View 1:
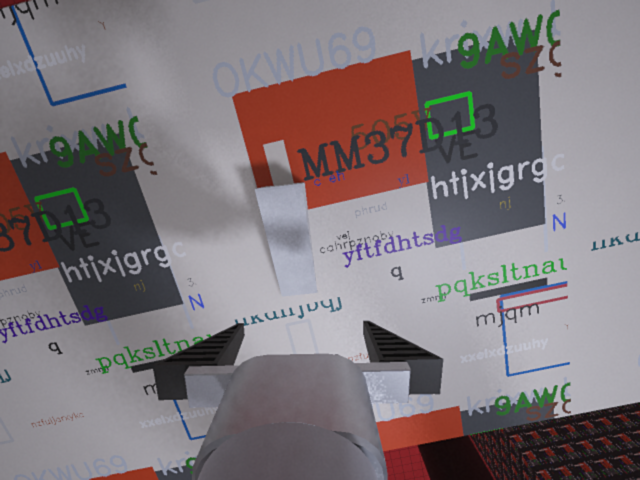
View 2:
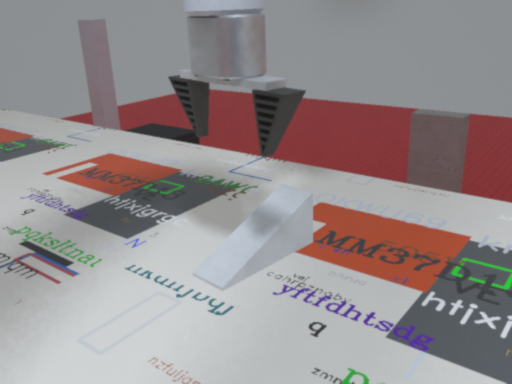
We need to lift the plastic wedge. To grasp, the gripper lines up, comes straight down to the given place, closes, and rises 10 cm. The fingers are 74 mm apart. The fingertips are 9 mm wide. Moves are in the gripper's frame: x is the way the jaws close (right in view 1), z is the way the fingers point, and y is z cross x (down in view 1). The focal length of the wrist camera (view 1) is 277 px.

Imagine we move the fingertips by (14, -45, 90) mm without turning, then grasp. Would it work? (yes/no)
no

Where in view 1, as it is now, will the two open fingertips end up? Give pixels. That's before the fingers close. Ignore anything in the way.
(281, 229) and (362, 228)

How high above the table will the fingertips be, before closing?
20 mm
